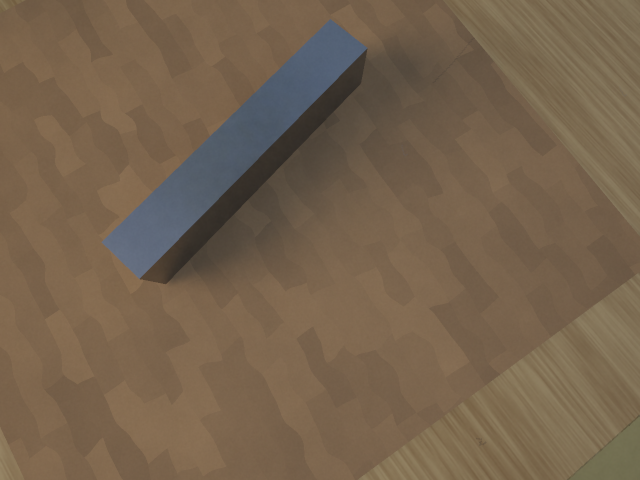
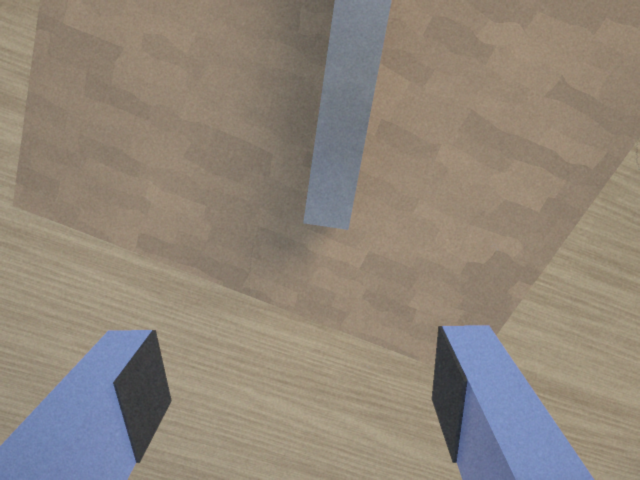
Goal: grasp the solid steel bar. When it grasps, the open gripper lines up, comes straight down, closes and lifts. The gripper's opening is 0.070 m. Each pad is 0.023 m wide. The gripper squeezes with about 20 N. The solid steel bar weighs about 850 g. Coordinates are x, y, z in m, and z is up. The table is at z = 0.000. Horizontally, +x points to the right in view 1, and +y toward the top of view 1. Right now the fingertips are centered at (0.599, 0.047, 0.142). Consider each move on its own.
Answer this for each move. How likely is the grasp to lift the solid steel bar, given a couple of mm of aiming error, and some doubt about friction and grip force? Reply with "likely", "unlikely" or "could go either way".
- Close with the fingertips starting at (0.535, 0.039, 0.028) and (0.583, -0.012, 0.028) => could go either way
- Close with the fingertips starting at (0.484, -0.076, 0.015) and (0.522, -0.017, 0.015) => unlikely
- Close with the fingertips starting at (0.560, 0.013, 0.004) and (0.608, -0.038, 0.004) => unlikely
